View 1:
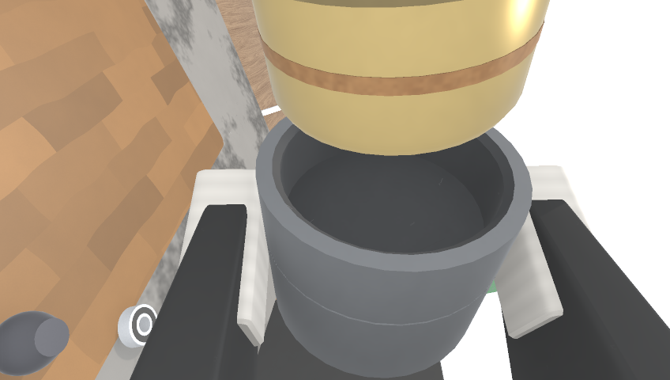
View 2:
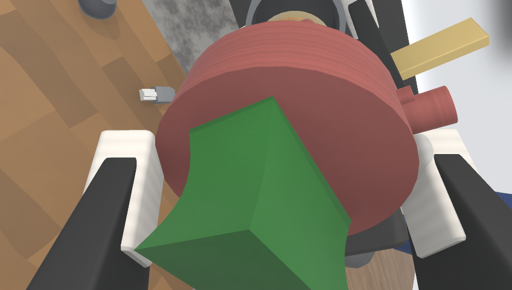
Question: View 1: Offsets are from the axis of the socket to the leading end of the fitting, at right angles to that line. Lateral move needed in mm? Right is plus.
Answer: 1 mm

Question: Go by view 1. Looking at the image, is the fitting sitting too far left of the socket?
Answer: Yes

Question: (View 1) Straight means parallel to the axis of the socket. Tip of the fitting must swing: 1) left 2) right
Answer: 1

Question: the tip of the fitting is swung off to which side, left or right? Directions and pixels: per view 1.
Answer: right

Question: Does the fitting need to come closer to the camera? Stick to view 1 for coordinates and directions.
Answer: No.

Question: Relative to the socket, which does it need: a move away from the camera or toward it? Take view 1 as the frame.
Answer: away

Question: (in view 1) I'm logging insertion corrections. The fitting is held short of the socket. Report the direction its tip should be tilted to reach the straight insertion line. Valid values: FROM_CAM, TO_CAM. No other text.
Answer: TO_CAM
